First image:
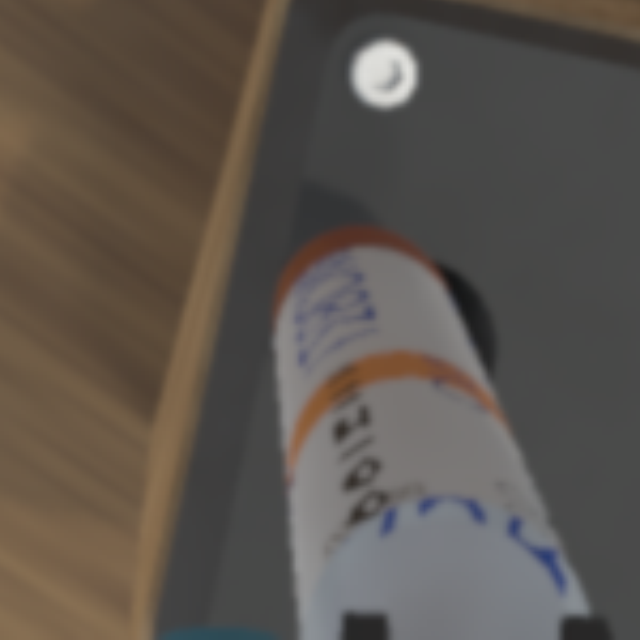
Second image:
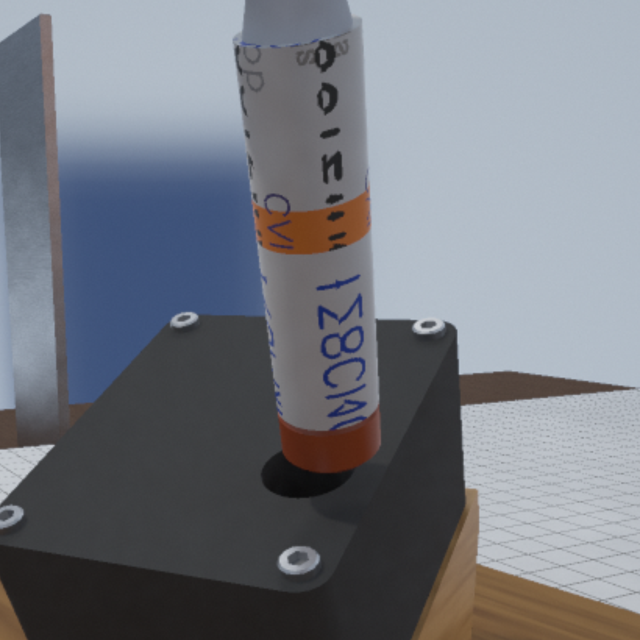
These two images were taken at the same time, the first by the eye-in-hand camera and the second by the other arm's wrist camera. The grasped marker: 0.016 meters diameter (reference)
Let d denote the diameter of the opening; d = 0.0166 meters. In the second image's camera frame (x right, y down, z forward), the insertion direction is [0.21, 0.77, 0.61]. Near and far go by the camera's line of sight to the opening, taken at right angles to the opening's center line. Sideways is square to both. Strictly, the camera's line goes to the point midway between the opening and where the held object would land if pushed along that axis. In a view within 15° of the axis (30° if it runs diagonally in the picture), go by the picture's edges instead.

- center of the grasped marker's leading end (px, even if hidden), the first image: [360, 313]
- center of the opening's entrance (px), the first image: [411, 347]
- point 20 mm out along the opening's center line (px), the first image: [450, 421]
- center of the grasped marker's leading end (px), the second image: [331, 448]
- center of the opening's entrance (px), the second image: [307, 469]
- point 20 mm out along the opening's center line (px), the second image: [290, 369]
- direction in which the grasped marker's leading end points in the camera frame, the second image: [0.15, 0.77, 0.62]
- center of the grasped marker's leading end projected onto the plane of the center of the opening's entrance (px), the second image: [337, 486]
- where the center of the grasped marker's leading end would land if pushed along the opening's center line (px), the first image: [349, 289]
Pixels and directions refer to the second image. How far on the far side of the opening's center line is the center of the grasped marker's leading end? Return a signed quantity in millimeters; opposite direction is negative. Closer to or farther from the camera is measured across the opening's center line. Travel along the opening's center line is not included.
-6.6
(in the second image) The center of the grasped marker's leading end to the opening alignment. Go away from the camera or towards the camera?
away
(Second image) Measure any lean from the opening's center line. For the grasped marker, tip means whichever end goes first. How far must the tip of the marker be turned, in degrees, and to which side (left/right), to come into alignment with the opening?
3 degrees, right
